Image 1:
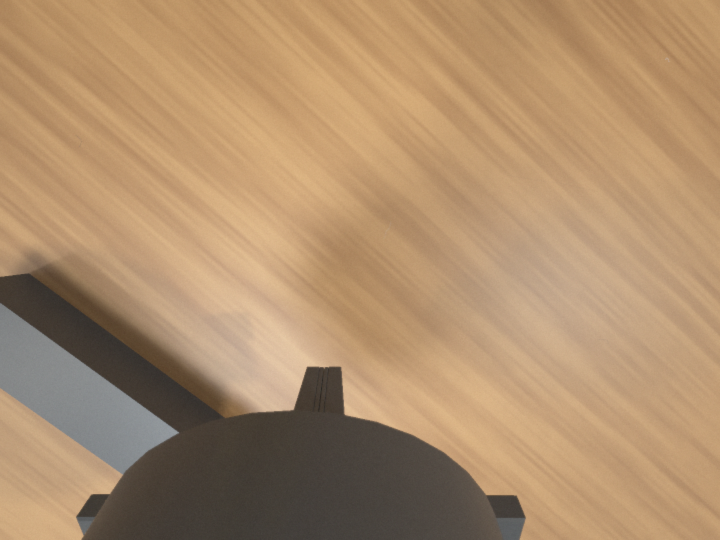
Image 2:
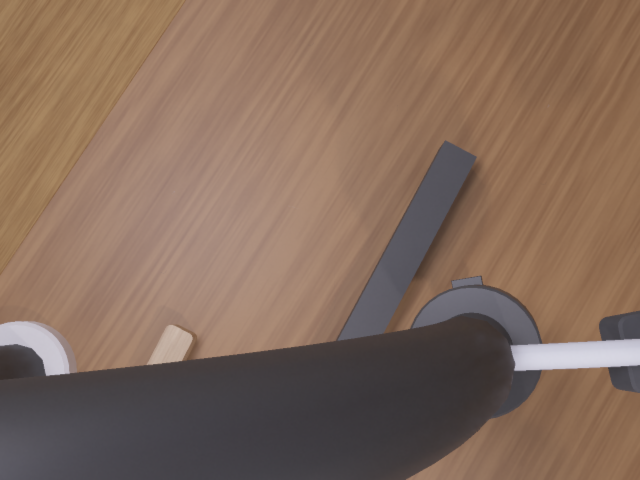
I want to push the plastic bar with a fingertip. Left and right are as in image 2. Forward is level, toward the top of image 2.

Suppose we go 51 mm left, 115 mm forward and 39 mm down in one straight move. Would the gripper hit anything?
Yes
